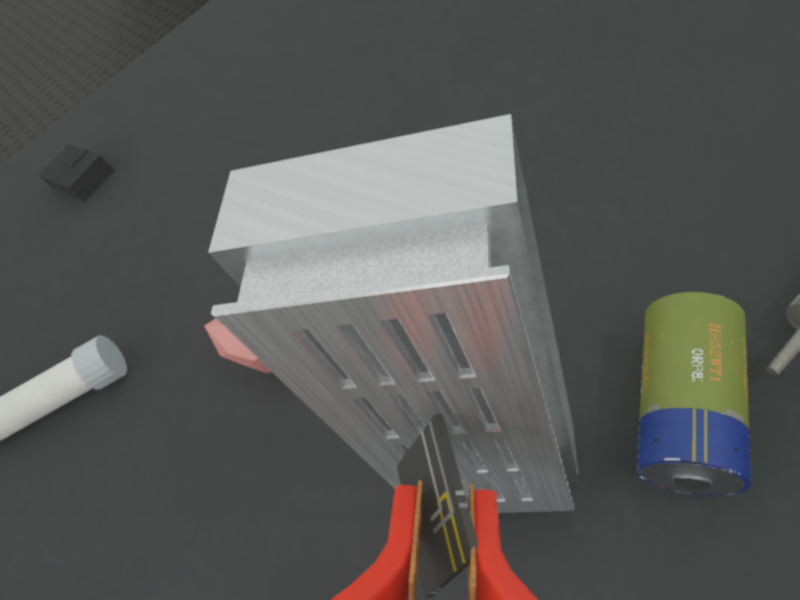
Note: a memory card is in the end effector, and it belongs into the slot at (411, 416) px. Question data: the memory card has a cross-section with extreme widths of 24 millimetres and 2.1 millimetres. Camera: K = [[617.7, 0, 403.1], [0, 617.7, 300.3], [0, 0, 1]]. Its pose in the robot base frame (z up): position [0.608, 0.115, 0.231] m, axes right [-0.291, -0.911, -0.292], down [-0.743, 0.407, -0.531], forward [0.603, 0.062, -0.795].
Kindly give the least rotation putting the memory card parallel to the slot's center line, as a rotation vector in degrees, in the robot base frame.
[-1, -3, -16]
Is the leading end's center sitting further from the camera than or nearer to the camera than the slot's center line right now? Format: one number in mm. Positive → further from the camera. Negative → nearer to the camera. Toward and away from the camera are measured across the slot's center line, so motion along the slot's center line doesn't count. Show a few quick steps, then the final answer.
Leading end at (418, 440), slot at (411, 416)
Gap along the axis ≈ 3.5 mm
Pushed straight in, it lands at (418, 426)
Its miss has a component of 9.7 px further from the camera
Scale that way ≈ 1.59 px/mm
Offset = 9.7 / 1.59 = 6.1 mm
Answer: 6.1
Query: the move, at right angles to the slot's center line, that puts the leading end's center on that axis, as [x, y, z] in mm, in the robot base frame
[0.0, 0.0, 6.4]
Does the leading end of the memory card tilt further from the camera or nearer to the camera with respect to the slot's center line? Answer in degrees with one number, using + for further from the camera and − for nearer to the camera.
8
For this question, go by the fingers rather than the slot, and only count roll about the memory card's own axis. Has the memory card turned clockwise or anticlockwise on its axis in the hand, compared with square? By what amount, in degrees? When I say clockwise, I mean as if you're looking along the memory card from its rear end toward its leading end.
Clockwise, 24°
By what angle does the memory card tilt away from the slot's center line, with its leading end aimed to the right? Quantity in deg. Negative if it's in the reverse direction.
-14
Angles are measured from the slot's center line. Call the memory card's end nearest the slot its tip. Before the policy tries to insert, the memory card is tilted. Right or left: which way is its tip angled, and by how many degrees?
Left, 14 degrees
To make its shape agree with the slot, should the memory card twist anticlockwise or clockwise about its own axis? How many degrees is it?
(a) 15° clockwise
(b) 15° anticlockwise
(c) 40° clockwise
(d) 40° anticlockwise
d
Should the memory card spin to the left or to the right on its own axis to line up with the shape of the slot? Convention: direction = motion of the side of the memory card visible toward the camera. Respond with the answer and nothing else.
Left
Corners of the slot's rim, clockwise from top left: (390, 396), (401, 395), (430, 435), (420, 435)
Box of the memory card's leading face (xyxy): [396, 413, 442, 465]
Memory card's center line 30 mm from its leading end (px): (448, 568)
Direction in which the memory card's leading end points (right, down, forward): [-0.20, -0.74, 0.64]
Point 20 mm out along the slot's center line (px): (407, 503)
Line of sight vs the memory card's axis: 63°
